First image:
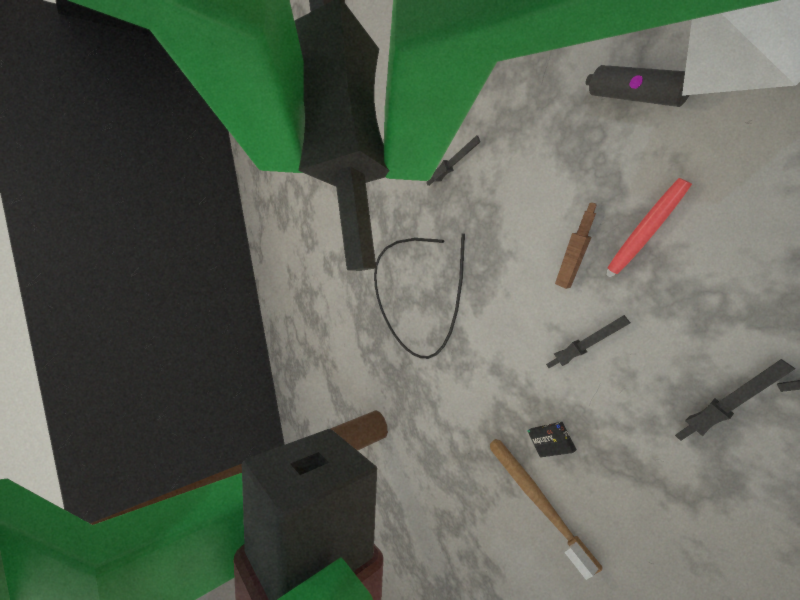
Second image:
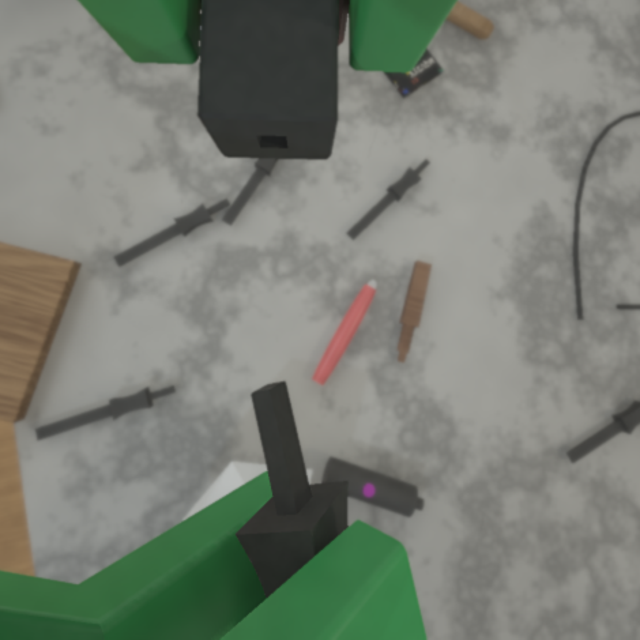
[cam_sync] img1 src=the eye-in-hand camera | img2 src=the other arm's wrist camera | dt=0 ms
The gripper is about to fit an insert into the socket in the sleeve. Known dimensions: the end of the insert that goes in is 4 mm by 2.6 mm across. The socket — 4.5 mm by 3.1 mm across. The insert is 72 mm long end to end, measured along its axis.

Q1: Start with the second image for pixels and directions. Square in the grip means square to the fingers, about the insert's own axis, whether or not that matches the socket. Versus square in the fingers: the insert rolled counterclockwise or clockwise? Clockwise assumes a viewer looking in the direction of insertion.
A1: Clockwise

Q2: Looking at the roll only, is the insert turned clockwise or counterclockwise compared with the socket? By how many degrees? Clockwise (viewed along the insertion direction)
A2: 25.9° counterclockwise

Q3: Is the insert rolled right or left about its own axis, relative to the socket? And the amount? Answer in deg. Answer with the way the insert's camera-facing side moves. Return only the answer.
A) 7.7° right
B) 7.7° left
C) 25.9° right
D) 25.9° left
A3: D

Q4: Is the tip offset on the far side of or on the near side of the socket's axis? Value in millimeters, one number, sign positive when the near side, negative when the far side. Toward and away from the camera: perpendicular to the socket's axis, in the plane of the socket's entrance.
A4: -8

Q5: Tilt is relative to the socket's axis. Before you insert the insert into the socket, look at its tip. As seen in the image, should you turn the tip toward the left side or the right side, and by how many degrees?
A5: The right side, 14.1 degrees

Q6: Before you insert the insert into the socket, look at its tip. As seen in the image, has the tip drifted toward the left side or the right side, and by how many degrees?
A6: The left side, 14.1 degrees
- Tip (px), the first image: (362, 269)
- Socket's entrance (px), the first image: (309, 463)
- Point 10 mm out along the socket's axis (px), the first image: (310, 397)
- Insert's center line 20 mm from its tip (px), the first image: (344, 128)
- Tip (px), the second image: (268, 386)
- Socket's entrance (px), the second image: (272, 142)
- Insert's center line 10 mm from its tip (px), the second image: (287, 472)
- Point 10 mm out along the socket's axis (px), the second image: (270, 233)
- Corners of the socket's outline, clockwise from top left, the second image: (256, 135), (286, 136), (288, 148), (260, 147)
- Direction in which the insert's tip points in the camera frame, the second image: [-0.24, -0.96, 0.11]
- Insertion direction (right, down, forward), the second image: [0.01, -0.99, 0.12]
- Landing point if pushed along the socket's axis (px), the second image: (273, 160)
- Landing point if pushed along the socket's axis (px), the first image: (356, 445)

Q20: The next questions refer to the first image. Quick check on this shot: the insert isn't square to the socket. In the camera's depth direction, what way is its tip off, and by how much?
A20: Toward the camera, 11.7°

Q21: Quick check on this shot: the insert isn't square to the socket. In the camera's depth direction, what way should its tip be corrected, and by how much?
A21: Away from the camera, 11.7°
